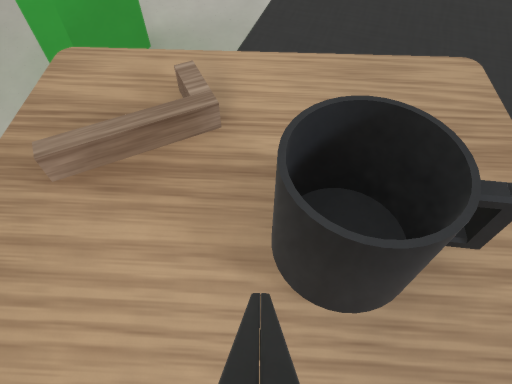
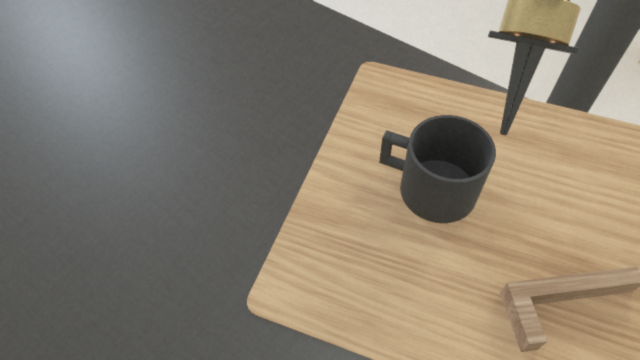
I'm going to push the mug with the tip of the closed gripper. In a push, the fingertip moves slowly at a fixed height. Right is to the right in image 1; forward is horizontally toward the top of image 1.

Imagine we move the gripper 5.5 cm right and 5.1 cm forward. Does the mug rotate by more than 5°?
No

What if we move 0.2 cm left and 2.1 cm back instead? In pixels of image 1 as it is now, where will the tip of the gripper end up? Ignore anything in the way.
(256, 354)

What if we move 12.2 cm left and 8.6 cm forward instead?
(34, 140)

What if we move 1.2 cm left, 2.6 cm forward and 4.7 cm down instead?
(237, 279)

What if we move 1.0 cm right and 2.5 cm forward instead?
(283, 240)

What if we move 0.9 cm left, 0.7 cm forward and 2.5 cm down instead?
(240, 301)

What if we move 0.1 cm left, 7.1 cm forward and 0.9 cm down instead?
(257, 173)
